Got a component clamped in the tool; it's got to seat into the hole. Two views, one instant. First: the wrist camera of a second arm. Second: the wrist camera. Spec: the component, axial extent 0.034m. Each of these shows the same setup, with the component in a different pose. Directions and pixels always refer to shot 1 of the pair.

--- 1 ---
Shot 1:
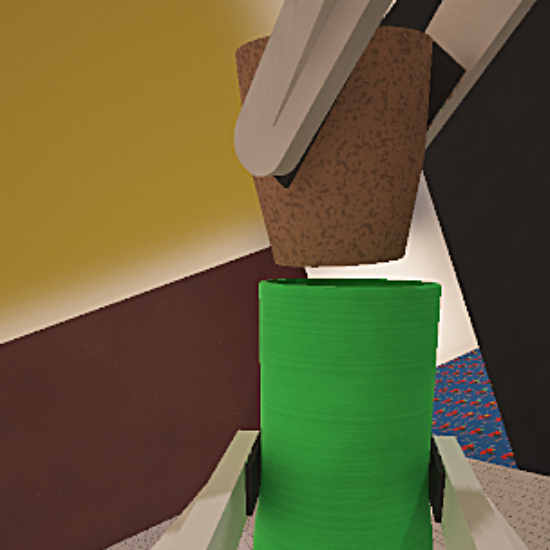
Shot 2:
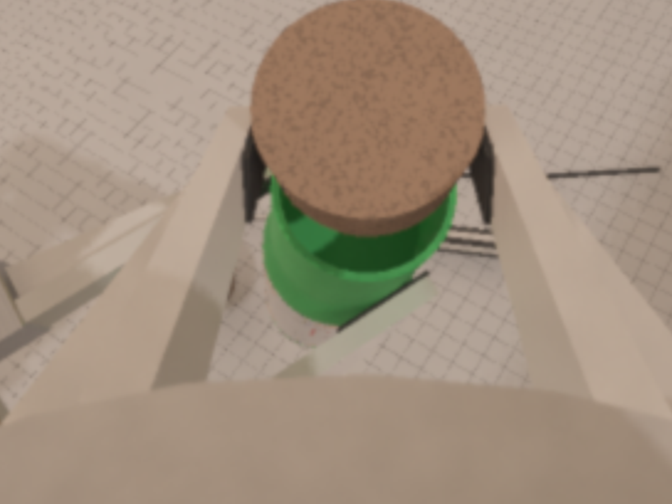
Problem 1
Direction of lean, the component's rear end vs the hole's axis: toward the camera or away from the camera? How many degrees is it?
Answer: Toward, 5.5°
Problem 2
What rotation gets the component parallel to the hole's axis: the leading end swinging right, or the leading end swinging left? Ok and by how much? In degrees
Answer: Left, 3.1°
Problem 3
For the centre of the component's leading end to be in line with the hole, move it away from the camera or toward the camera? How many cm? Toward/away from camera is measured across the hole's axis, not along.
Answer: Toward, 0.13 cm
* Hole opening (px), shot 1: (349, 281)
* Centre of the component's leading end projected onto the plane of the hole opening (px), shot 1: (338, 281)
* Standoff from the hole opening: 0.41 cm

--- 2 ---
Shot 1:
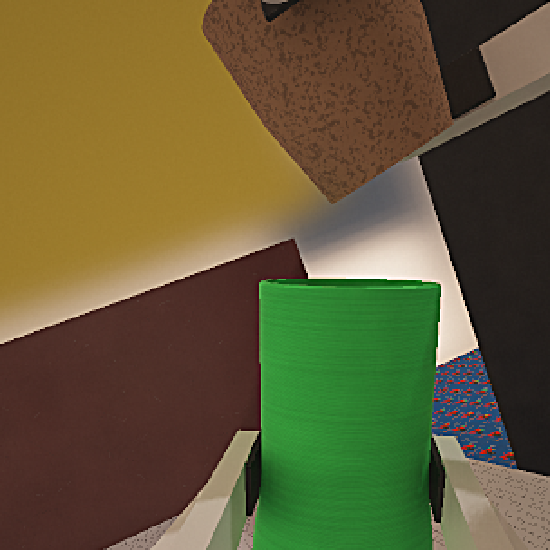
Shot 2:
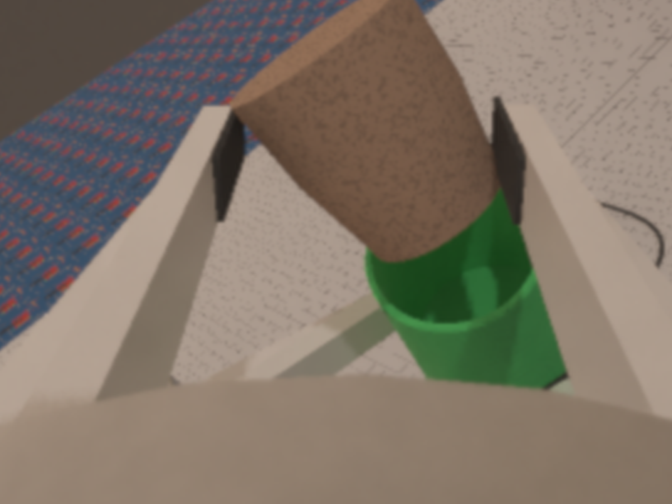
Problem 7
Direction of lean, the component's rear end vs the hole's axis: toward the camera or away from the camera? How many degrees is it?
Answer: Toward, 7.2°
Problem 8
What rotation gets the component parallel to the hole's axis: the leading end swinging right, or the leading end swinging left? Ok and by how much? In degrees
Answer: Left, 32.2°
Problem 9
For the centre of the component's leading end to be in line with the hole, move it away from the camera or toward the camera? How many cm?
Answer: Away, 0.07 cm
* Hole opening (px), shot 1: (349, 281)
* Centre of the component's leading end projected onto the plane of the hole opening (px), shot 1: (385, 282)
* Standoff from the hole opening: 2.00 cm
